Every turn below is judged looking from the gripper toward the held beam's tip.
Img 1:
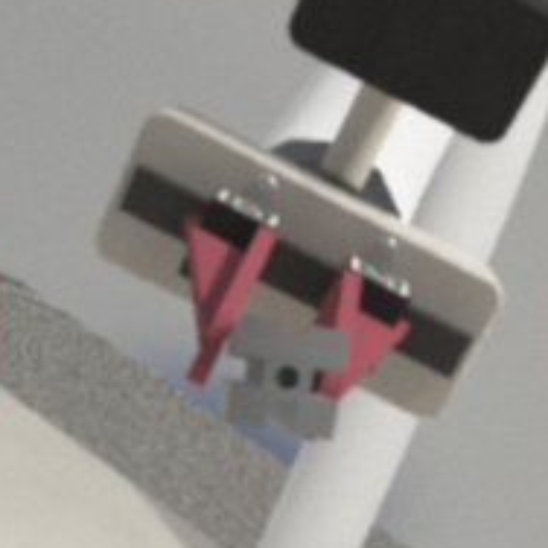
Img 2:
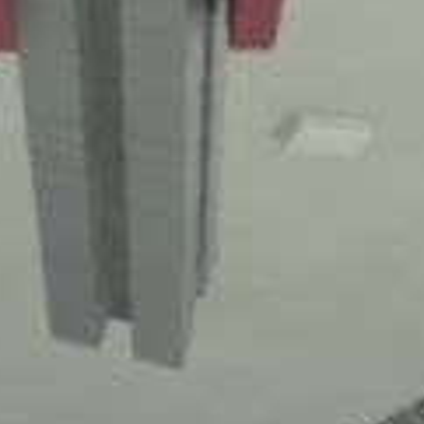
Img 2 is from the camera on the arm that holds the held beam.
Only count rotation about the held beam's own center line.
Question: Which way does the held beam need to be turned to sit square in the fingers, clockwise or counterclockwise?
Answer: counterclockwise
